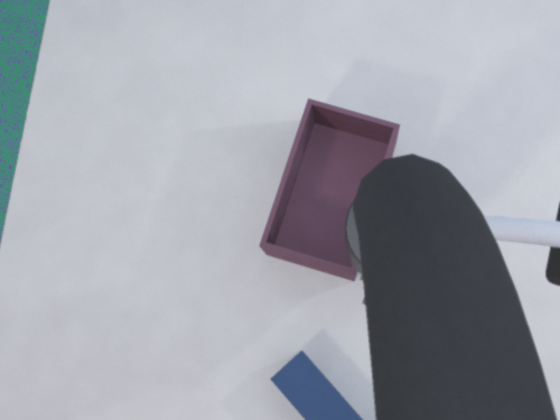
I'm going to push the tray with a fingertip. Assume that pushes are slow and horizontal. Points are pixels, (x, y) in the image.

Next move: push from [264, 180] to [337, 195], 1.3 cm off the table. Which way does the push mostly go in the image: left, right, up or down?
right

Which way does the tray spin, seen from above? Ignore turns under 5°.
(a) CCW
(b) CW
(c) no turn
c
